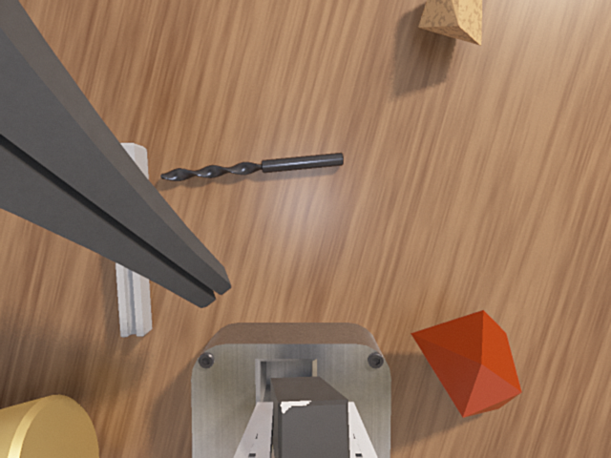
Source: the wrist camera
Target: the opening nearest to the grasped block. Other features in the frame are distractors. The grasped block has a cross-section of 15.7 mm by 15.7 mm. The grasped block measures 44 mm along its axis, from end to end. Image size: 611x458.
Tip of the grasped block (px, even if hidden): (295, 402)
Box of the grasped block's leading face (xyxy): [273, 378, 317, 427]
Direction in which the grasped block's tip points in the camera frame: [-0.12, 0.22, 0.97]
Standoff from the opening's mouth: 9.8 mm
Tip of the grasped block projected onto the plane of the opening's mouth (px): (295, 389)
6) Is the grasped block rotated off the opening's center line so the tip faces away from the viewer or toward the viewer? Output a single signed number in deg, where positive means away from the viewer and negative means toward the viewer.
+17
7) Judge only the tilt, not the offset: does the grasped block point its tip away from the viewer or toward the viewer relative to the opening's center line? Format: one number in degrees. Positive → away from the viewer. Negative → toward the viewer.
+17
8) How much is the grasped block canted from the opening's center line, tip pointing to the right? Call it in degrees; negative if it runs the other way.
-6
